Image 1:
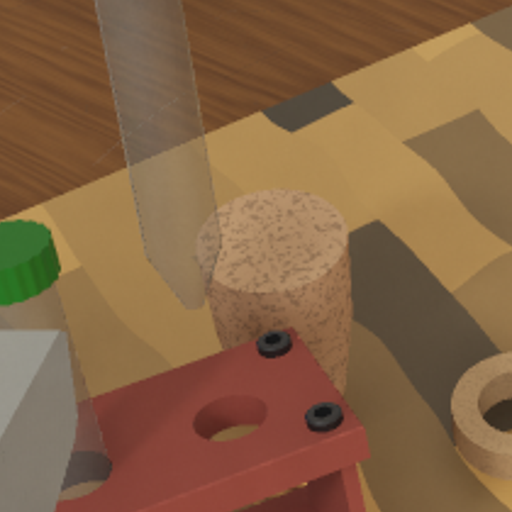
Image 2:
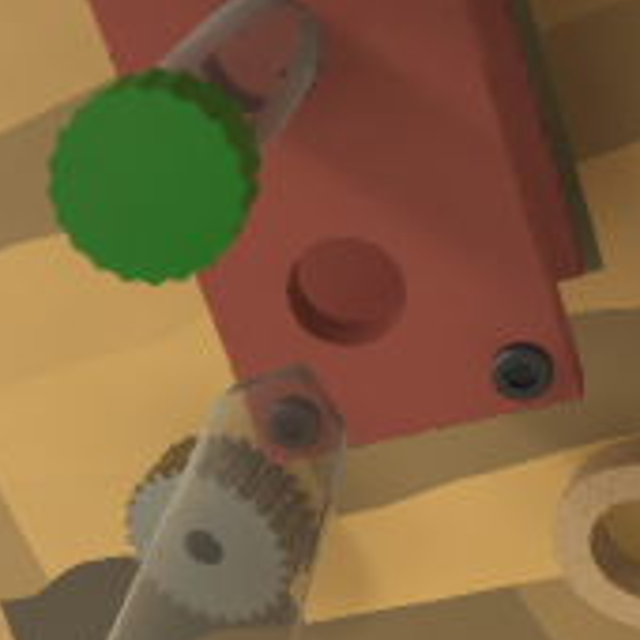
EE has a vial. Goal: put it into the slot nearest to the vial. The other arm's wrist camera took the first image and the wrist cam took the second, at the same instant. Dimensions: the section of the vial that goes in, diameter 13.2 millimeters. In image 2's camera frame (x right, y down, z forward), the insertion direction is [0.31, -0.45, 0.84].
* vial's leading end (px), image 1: x=194, y=304
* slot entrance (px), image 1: x=230, y=417
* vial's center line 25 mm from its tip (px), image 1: x=171, y=179
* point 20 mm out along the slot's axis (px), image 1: x=207, y=327
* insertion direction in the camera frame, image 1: [0.12, 0.85, 0.52]
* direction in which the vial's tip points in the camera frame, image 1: [0.07, 0.85, 0.52]
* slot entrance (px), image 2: x=345, y=292
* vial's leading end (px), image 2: x=298, y=377
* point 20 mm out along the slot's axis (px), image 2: x=318, y=364
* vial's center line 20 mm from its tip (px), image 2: x=259, y=485
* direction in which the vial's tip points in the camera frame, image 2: [0.31, -0.50, 0.81]
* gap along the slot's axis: 25.6 mm
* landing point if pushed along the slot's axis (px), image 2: x=336, y=283
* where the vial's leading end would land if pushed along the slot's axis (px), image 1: x=224, y=421
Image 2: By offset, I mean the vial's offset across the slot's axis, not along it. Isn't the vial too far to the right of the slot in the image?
No
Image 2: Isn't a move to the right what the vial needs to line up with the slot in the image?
Yes
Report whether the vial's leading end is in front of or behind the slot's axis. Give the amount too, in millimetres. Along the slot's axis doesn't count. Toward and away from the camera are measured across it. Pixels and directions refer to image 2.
0.7 mm in front
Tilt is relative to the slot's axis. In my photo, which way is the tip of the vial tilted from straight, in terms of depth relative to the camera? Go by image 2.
Toward the camera
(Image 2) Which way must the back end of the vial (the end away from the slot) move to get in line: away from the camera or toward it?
Toward it
